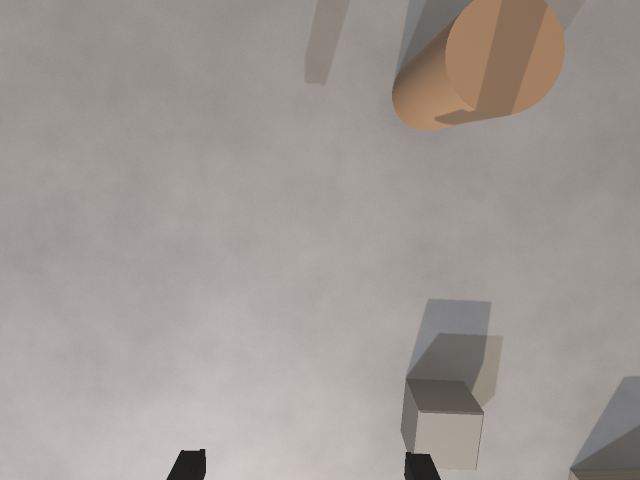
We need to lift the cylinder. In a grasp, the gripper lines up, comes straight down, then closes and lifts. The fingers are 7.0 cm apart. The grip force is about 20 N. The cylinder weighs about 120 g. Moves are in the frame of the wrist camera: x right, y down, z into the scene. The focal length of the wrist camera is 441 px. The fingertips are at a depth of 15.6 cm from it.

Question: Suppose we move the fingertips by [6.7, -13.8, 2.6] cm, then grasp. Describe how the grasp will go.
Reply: It's held firmly, and lifts cleanly.

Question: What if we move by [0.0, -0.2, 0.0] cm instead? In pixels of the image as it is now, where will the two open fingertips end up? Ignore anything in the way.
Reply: [205, 453] and [403, 456]

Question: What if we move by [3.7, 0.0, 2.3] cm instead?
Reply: [311, 431] and [483, 434]
